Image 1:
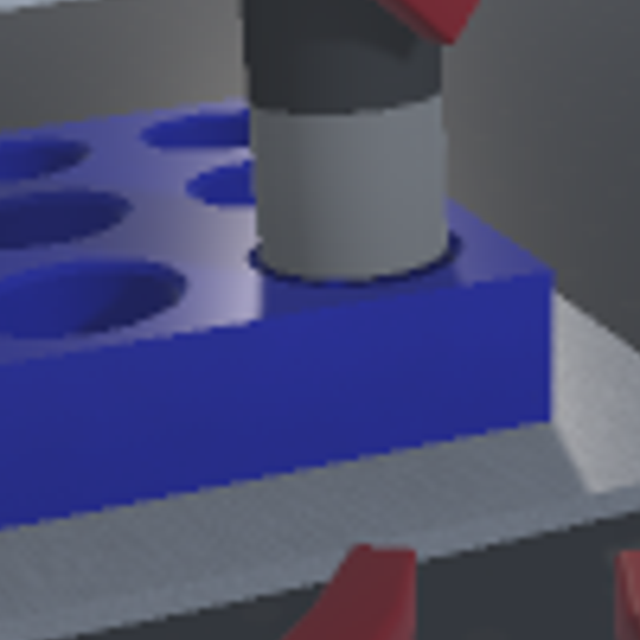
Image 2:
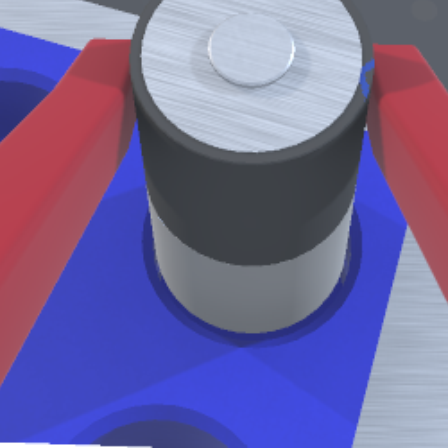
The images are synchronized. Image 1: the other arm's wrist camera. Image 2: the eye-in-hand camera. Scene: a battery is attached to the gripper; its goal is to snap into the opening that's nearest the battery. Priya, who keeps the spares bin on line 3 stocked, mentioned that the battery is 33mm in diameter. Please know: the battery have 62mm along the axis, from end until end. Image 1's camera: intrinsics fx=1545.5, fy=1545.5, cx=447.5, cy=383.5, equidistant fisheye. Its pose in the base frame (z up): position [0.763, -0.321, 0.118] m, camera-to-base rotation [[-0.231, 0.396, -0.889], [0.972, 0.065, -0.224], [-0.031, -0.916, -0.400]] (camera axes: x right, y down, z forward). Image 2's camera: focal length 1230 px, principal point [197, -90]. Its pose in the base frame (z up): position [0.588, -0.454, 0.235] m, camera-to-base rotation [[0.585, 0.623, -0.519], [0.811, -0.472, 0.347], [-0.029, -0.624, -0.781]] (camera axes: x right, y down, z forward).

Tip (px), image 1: [353, 249]
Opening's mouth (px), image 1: [355, 250]
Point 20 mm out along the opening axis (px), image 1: [349, 139]
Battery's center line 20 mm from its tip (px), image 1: [346, 138]
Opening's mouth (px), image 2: [251, 237]
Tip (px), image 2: [250, 239]
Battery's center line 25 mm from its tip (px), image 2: [250, 173]
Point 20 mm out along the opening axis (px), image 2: [252, 186]
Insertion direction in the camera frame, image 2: [0.03, 0.62, 0.78]
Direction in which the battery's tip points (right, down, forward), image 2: [0.03, 0.62, 0.78]
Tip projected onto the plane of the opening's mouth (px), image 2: [250, 239]
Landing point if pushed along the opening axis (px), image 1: [353, 250]
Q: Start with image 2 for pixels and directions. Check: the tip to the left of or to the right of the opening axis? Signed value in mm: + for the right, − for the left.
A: 0
